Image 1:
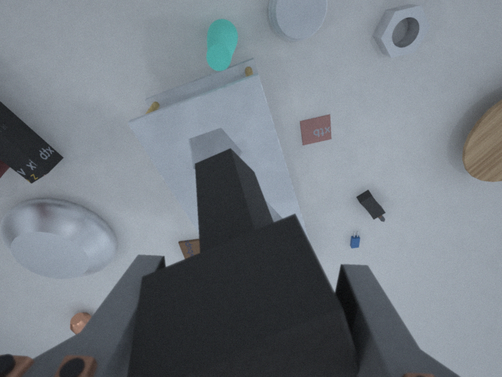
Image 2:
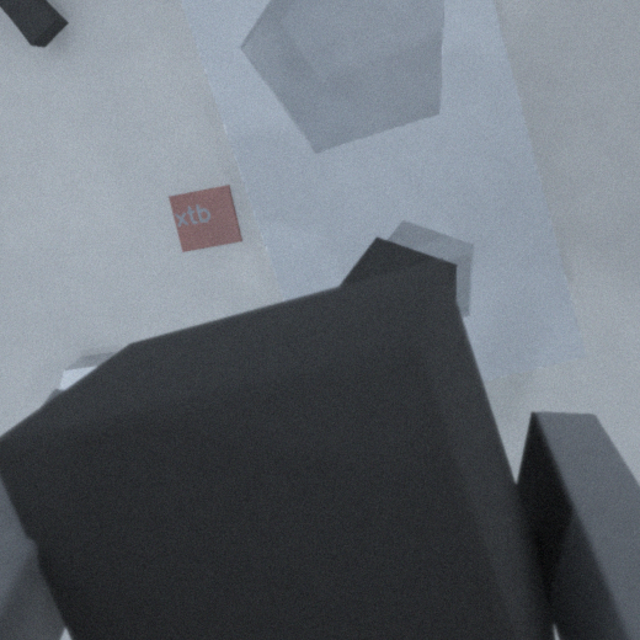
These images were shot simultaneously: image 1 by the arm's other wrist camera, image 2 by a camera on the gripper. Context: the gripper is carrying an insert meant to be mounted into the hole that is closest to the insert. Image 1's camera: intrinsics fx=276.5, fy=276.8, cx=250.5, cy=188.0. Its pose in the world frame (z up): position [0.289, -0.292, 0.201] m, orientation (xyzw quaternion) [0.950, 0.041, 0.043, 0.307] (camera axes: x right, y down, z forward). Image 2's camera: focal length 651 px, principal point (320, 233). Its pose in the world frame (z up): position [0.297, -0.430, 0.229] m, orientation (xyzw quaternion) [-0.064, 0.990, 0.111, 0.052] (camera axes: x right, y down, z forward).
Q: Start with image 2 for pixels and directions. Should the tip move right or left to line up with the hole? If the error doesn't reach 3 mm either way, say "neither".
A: right
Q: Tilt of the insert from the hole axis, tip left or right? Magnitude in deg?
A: 7.8° right
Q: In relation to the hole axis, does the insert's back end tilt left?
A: yes
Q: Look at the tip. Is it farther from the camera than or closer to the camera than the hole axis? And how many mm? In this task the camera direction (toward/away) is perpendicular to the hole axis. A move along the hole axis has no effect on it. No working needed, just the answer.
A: 1.5 mm closer
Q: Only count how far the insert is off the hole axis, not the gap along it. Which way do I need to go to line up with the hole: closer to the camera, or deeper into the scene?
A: Deeper into the scene.
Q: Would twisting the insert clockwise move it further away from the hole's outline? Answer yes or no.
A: No
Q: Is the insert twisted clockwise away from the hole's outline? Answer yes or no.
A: No
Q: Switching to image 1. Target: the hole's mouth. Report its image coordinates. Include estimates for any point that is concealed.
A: (214, 153)
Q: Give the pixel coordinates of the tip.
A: (223, 176)
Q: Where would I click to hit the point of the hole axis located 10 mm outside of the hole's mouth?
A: (213, 161)
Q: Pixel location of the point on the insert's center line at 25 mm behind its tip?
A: (229, 203)
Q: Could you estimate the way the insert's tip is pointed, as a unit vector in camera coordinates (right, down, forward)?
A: [-0.19, -0.57, 0.80]
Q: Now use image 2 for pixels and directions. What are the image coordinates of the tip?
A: (398, 302)
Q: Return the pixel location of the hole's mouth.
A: (420, 278)
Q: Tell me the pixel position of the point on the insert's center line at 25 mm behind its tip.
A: (382, 338)
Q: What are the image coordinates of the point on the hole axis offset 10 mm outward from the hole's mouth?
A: (421, 289)
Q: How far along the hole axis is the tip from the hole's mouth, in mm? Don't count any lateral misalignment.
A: 24.9 mm
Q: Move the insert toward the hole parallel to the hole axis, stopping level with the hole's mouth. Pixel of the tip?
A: (398, 274)
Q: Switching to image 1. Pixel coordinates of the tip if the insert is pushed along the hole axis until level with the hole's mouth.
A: (224, 154)
